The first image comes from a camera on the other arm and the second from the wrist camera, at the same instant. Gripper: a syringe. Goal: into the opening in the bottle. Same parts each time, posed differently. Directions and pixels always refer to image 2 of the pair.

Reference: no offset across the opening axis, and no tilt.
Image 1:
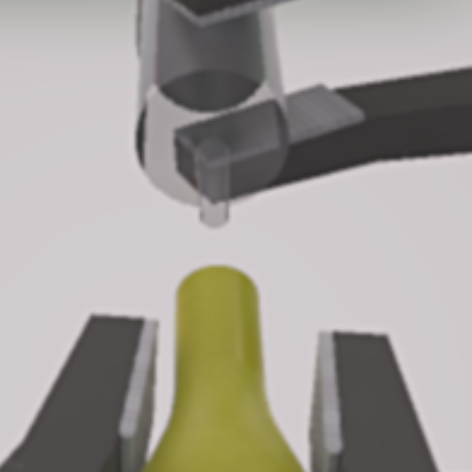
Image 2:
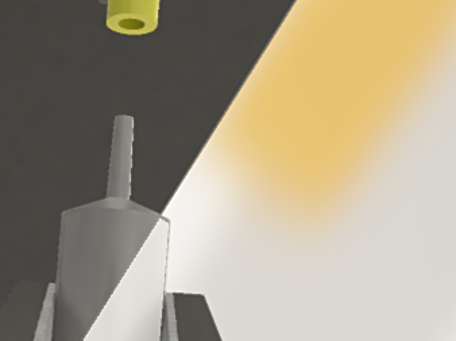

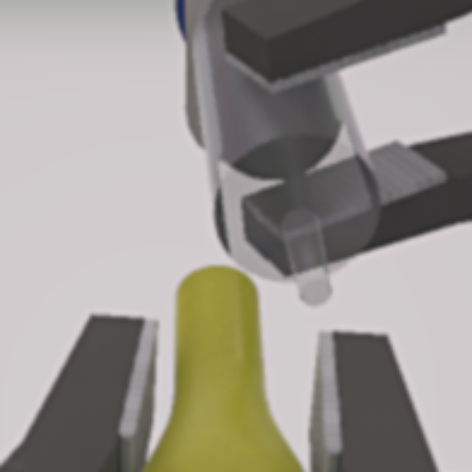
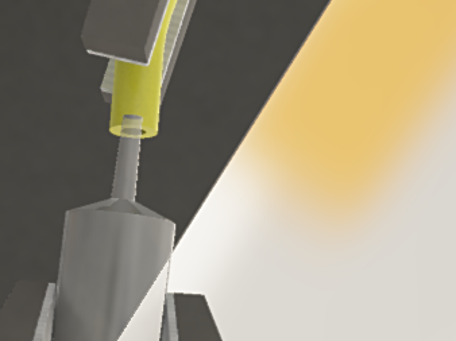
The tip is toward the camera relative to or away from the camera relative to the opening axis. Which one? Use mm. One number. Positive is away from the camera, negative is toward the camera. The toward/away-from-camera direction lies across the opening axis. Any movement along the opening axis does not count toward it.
-9.6
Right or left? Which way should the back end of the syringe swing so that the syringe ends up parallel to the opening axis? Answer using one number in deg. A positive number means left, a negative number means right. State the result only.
-2
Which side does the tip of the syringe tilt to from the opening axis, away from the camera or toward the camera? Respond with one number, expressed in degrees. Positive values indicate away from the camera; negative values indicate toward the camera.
-3
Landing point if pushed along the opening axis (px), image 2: (132, 115)

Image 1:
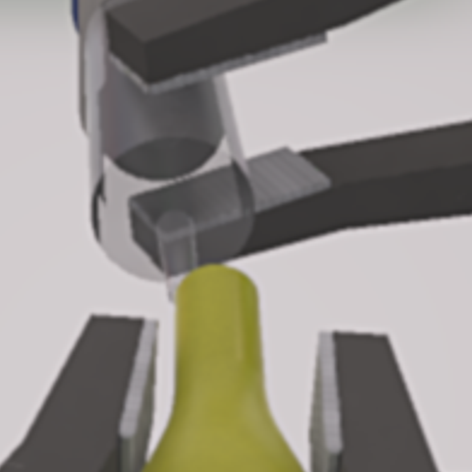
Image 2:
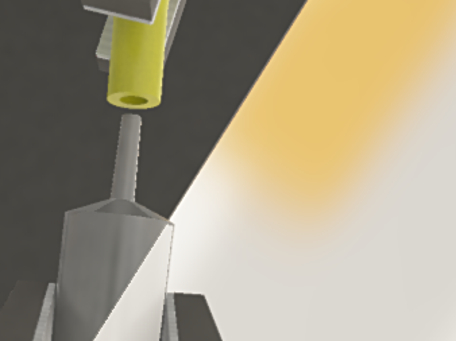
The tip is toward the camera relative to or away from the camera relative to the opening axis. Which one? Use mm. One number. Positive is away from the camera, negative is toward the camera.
3.3
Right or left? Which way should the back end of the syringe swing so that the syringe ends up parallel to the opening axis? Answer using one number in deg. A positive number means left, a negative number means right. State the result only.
-2
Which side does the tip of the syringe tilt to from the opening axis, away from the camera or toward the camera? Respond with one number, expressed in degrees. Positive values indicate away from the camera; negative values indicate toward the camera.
-4
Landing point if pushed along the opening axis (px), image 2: (132, 106)

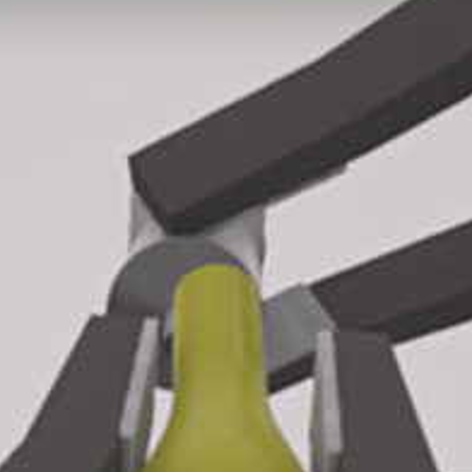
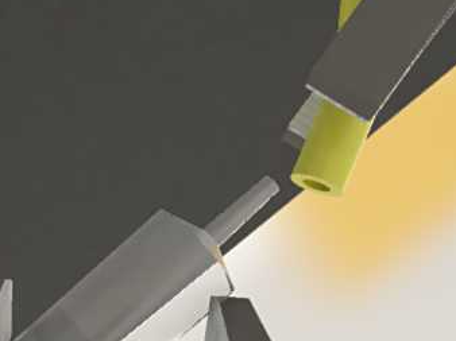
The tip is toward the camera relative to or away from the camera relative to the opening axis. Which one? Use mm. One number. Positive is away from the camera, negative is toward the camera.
3.3
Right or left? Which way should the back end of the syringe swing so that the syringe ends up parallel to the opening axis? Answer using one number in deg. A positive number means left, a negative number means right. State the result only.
-25
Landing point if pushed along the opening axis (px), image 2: (274, 176)

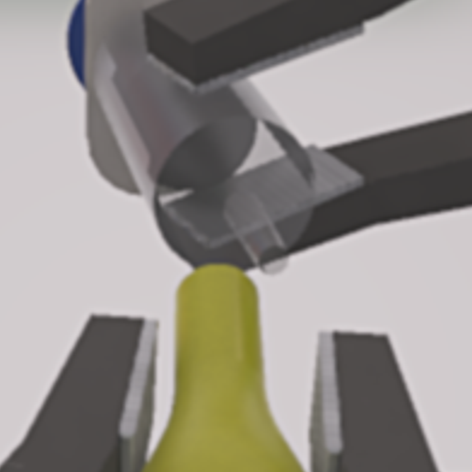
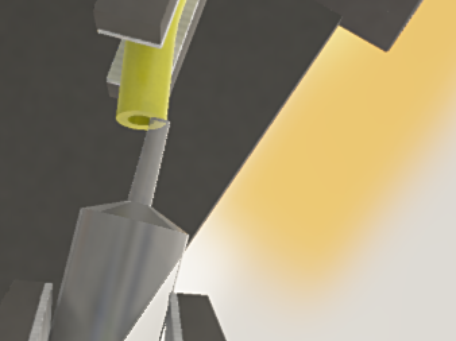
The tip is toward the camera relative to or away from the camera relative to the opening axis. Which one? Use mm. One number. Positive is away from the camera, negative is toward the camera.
-5.7
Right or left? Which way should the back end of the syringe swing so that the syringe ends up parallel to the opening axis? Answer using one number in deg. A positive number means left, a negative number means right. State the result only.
-8
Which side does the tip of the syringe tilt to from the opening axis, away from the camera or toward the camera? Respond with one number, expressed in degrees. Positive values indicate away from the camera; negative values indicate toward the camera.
-12
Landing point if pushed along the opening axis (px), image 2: (161, 109)
